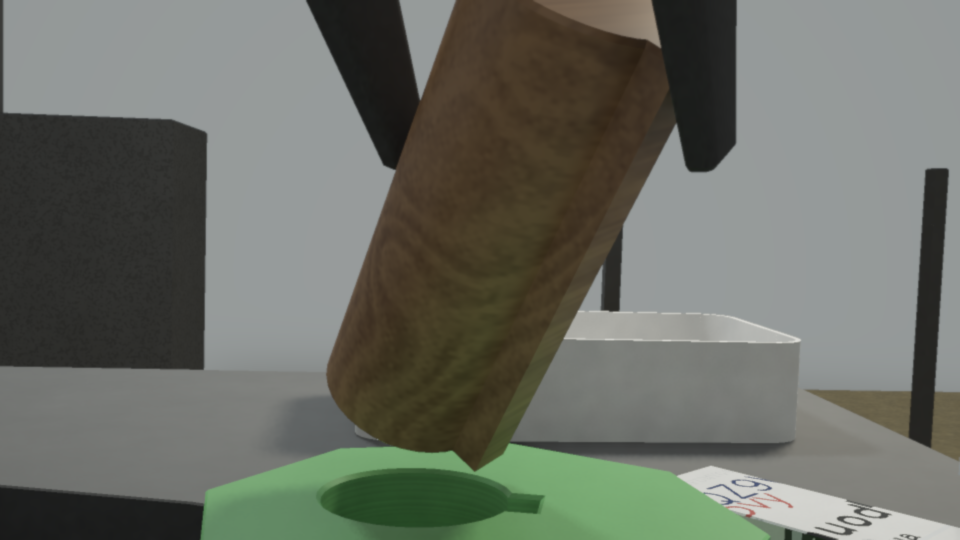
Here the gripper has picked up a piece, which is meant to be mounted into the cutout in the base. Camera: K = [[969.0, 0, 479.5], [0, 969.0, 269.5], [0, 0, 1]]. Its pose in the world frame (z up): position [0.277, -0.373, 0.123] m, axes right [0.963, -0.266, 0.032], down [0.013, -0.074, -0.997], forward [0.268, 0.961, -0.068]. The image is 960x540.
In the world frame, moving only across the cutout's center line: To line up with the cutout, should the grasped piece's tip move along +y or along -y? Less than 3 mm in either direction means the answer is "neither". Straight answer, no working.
-y
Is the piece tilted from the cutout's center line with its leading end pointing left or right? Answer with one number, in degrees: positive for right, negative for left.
-16
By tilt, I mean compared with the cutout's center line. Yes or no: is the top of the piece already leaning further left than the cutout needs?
no
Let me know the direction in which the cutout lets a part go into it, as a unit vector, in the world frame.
[0.00, 0.00, -1.00]
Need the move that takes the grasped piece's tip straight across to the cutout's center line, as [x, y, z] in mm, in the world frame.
[-1.3, -18.3, 0.0]
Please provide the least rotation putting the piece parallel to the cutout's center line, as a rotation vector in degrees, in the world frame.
[-33, -11, 0]
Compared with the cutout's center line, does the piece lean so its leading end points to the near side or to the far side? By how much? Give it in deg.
Far side, 31°
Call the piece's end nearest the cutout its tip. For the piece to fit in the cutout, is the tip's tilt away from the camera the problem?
Yes
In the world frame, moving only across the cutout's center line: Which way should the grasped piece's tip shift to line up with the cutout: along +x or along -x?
-x
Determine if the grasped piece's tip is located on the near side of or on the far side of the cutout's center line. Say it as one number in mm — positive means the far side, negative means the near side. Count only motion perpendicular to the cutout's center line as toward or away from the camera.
18.2
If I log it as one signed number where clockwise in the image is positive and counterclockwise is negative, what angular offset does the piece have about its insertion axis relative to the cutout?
27°
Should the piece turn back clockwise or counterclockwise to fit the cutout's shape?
counterclockwise
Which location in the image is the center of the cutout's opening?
[415, 494]
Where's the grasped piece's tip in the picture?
[408, 391]
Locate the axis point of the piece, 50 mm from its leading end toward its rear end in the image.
[477, 228]
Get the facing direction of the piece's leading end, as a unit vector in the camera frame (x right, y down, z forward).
[-0.34, 0.77, 0.53]
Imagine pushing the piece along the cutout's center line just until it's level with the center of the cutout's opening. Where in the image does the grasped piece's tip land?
[405, 472]
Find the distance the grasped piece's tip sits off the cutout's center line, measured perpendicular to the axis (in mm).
18.4 mm
